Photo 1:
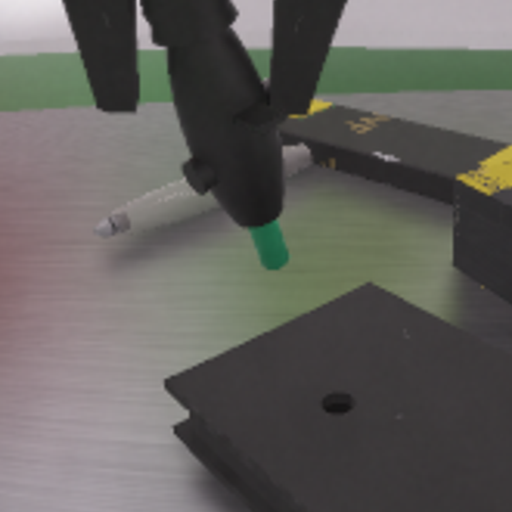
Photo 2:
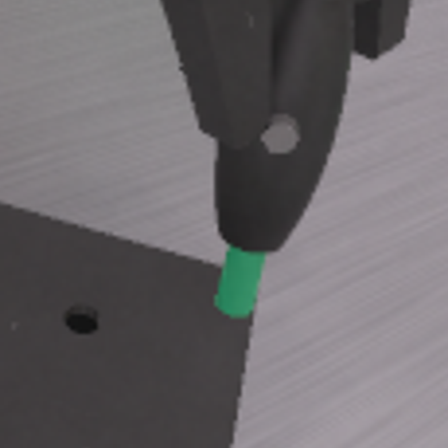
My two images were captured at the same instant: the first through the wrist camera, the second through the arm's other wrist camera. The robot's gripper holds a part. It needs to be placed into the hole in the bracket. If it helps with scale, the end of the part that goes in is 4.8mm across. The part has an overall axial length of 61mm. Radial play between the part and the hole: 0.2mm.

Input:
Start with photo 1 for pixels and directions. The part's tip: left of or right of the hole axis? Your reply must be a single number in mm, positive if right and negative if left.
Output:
-8
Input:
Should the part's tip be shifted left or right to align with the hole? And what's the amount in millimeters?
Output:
8 mm right
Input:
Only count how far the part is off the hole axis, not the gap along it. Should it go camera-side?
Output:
Yes.
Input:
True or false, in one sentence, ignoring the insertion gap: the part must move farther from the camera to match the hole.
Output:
False, it must not move farther from the camera.
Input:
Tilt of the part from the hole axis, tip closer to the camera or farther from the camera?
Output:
Farther
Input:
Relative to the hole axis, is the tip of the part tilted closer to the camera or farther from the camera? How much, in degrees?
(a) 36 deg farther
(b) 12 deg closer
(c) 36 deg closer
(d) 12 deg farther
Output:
d
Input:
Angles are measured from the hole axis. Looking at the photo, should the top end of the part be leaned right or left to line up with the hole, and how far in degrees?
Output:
Right, 10°
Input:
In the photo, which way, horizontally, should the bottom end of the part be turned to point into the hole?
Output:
Left
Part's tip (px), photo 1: [275, 260]
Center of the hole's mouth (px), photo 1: [338, 403]
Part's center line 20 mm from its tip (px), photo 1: [240, 160]
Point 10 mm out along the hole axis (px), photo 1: [335, 350]
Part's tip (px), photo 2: [234, 305]
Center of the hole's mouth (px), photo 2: [82, 319]
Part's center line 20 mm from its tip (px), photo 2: [268, 164]
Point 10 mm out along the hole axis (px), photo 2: [89, 272]
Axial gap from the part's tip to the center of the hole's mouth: 16 mm
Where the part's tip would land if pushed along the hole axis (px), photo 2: [209, 377]
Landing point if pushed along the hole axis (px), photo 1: [283, 341]
